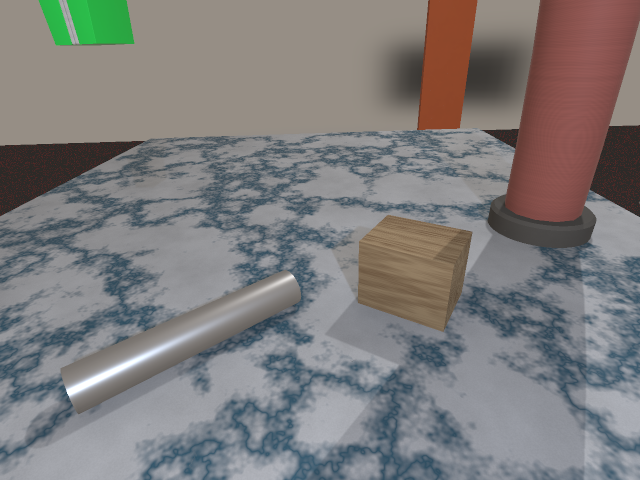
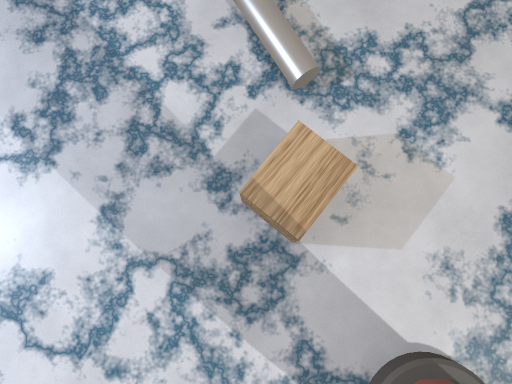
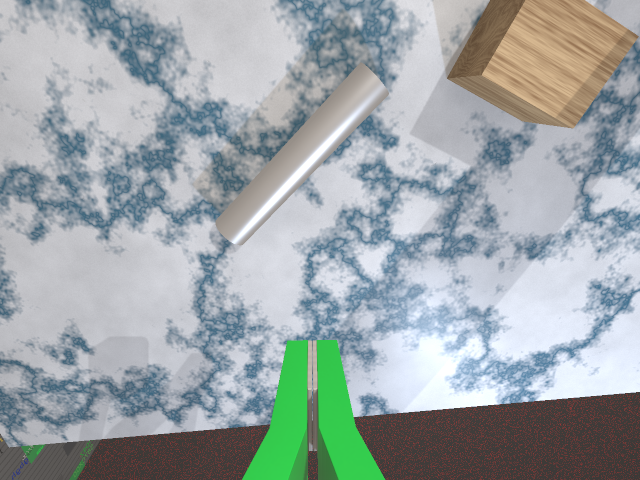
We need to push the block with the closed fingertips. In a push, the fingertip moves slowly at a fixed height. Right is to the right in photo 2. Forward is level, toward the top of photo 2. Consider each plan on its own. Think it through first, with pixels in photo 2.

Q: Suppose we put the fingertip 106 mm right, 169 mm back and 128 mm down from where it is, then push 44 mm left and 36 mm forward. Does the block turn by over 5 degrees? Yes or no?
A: Center of mass: (295, 185)
Path: (368, 218) to (300, 165)
Looking along the push, its line passes 10 mm right of the center of mass.
Pushing on the right turns it counterclockwise.
Answer: Yes

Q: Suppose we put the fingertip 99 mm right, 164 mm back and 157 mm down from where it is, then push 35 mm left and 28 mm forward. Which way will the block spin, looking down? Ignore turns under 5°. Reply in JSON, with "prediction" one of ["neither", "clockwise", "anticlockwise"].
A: Center of mass: (295, 185)
Path: (348, 215) to (299, 177)
Looking along the push, its line passes 10 mm right of the center of mass.
Pushing on the right turns it counterclockwise.
Answer: {"prediction": "anticlockwise"}

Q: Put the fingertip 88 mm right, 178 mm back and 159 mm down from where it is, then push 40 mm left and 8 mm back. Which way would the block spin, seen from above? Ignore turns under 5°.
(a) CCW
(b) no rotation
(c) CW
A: Center of mass: (295, 185)
Path: (332, 234) to (277, 245)
Looking along the push, its line passes 38 mm left of the center of mass.
Pushing on the left turns it clockwise.
Answer: c
